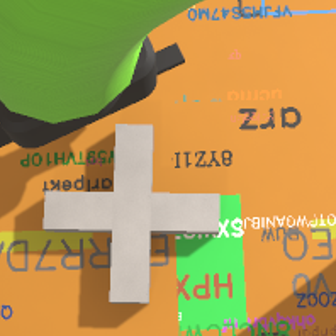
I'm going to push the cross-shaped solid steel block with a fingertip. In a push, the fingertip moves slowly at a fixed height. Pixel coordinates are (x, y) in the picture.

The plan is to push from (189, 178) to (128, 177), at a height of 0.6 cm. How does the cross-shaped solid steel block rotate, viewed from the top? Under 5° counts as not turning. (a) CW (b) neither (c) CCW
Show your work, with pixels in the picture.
In the picture, it goes mostly left.
The center of mass is at (132, 213).
The push's line passes above the center of mass.
Pushing left, above the center of mass, turns it counterclockwise.
Answer: c
